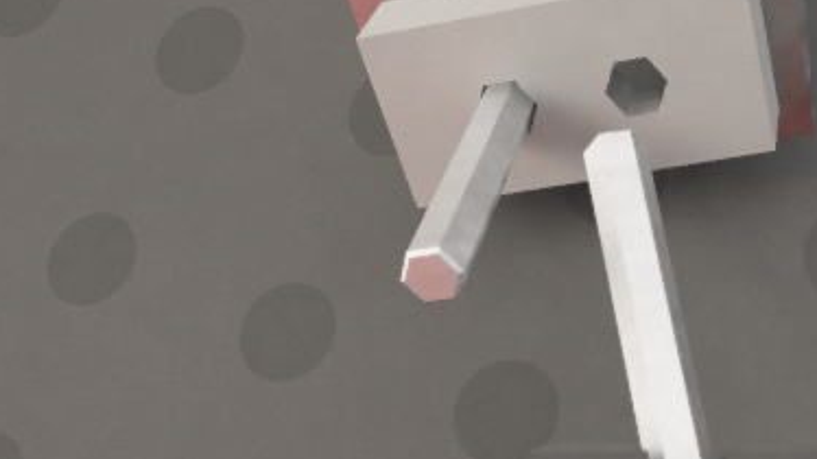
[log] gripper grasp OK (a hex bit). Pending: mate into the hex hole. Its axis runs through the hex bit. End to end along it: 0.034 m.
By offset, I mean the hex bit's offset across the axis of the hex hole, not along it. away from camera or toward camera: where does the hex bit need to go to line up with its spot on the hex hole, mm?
away from camera, 0.8 mm

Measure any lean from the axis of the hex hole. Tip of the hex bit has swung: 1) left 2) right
1

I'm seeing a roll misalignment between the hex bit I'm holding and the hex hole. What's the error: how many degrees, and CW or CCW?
13° CW

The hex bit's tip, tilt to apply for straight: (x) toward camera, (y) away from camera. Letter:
y
